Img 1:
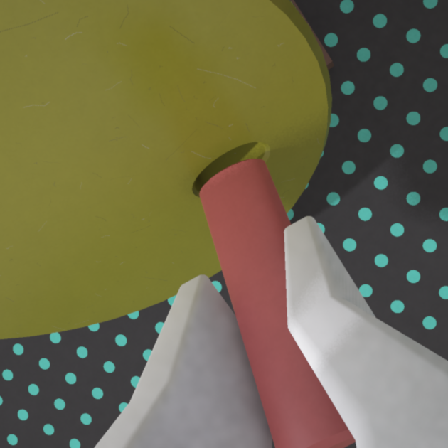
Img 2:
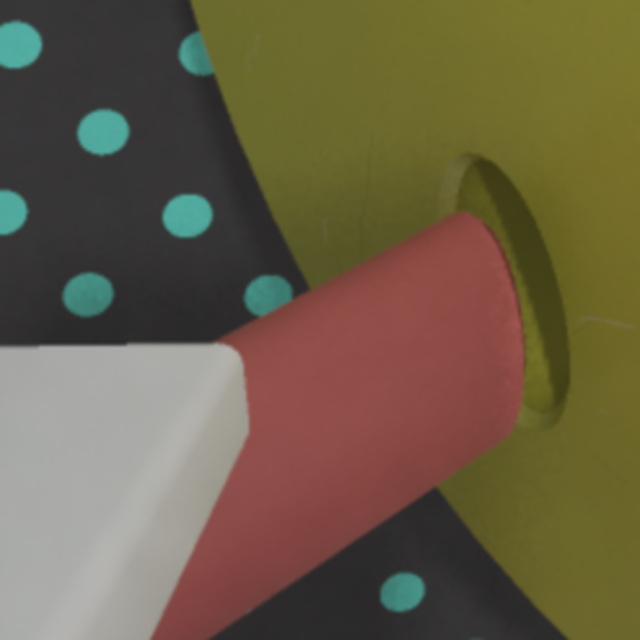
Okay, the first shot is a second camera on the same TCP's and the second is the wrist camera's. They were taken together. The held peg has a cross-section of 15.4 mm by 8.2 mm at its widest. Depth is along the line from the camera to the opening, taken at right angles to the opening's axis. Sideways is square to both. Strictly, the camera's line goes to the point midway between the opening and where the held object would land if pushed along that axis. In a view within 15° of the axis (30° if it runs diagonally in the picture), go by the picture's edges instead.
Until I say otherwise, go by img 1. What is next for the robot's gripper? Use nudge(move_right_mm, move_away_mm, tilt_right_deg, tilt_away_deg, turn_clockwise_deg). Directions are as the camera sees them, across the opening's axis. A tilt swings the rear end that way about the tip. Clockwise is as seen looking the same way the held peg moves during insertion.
nudge(0.5, 1.5, 4, 1, -4)
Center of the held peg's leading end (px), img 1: (231, 175)
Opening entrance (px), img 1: (231, 170)
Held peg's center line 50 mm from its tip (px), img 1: (320, 426)
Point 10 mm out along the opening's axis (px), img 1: (247, 207)
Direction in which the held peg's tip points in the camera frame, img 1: [-0.32, -0.75, 0.58]
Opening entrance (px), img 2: (502, 293)
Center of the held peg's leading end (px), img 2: (490, 320)
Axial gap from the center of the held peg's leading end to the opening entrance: 2.3 mm
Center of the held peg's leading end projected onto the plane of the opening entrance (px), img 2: (519, 301)
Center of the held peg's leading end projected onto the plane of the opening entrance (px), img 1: (227, 167)
